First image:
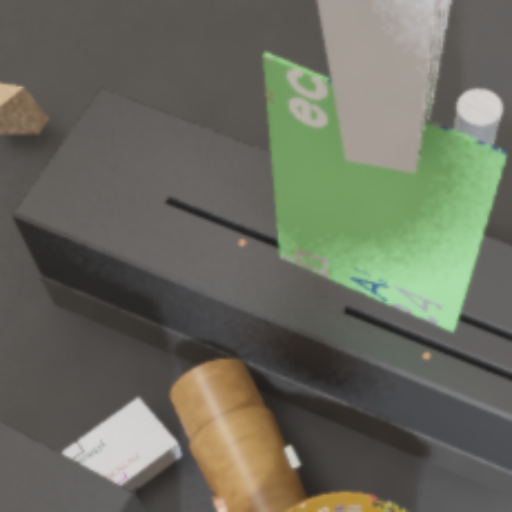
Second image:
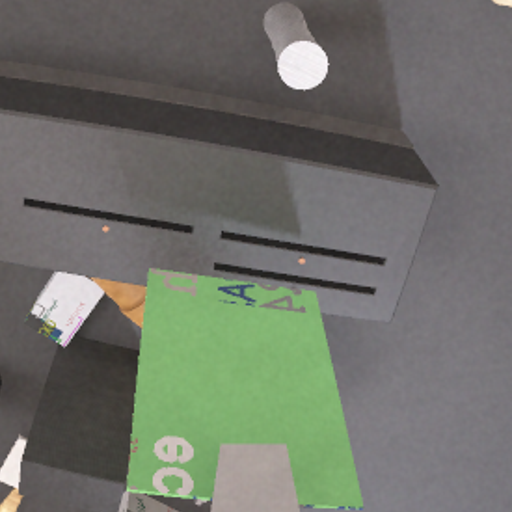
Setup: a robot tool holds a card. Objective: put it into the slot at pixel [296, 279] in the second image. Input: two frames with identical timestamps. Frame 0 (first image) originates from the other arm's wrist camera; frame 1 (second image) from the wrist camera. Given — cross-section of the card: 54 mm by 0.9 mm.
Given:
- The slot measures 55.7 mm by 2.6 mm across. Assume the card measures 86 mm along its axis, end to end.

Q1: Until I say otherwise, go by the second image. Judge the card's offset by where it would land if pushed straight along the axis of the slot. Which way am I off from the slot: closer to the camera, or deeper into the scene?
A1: Closer to the camera.
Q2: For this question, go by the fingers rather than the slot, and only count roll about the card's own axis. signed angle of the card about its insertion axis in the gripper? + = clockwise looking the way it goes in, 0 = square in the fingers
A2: +11°
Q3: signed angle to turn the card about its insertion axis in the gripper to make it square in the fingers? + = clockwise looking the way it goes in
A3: -11°
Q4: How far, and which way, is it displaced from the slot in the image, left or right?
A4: 21 mm left
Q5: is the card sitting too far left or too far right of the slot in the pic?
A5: too far left
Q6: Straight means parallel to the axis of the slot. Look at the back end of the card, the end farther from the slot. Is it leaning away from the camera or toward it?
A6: Away
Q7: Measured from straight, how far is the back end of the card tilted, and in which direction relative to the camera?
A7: 4°, away from the camera
